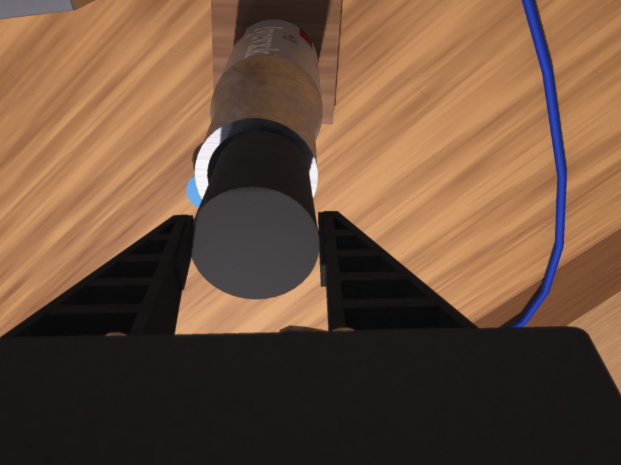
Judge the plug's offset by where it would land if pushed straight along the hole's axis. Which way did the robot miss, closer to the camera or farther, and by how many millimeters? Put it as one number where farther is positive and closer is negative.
-2.3 mm
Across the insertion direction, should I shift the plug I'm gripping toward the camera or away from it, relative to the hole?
I should shift it away from the camera.
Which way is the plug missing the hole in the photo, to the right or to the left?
It's missing it to the right.
